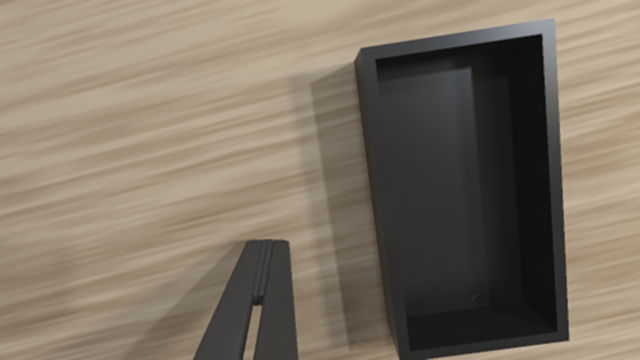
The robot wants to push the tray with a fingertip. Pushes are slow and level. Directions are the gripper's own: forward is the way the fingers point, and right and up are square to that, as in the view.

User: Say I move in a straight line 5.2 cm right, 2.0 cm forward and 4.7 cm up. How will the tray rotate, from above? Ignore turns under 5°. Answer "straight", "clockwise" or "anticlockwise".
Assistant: clockwise
